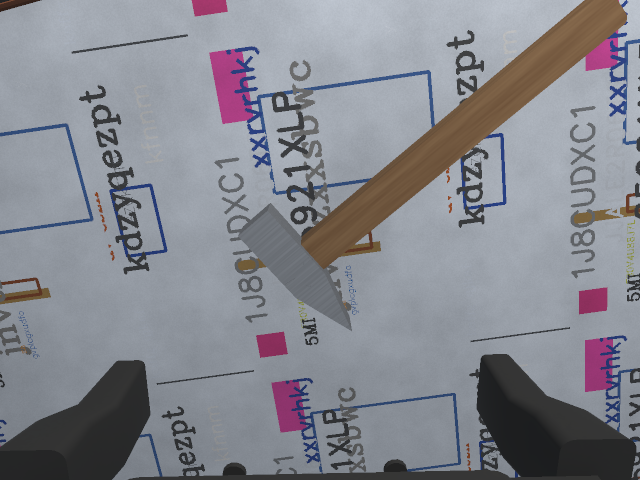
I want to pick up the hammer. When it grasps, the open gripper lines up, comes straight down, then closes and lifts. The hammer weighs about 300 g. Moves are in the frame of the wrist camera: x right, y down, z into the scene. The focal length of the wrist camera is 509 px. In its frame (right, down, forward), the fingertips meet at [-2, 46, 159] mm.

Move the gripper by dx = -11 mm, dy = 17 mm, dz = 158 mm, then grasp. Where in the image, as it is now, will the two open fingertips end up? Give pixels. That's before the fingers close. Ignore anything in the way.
[216, 342] and [382, 339]

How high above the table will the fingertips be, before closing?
5 mm

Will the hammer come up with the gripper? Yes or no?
No

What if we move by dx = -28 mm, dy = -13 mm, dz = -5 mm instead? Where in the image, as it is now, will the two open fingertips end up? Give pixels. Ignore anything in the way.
[49, 351] and [391, 346]

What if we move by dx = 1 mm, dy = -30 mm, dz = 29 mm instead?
[178, 284] and [457, 280]

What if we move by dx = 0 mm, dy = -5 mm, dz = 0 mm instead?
[147, 374] and [478, 368]

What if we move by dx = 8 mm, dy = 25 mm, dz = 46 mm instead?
[205, 418] and [461, 414]

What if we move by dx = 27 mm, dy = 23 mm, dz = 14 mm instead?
[241, 444] and [544, 438]

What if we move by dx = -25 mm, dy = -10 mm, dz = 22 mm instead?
[97, 342] and [388, 337]

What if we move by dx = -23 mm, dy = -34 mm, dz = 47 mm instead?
[130, 271] and [385, 268]

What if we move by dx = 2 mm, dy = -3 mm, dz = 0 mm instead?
[153, 380] and [484, 374]
